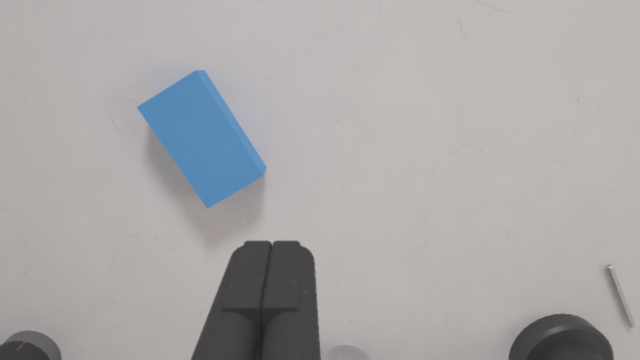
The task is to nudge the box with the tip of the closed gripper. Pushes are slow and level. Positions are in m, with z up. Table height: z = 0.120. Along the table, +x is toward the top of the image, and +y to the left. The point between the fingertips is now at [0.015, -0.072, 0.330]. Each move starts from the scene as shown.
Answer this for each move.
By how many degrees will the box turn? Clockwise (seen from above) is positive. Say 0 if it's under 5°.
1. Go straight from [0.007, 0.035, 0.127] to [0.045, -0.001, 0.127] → 34
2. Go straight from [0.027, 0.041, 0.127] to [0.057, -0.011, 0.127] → 51
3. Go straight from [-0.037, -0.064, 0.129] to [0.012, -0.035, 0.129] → -9
